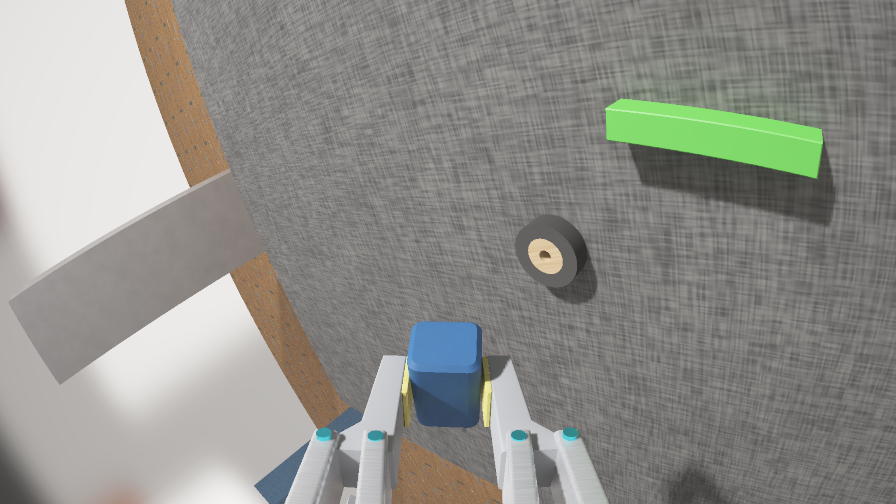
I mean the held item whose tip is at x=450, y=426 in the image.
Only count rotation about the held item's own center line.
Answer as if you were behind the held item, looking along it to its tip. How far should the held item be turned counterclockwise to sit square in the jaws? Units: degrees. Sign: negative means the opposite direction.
4
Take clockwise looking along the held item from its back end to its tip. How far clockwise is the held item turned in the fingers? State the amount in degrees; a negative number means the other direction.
4
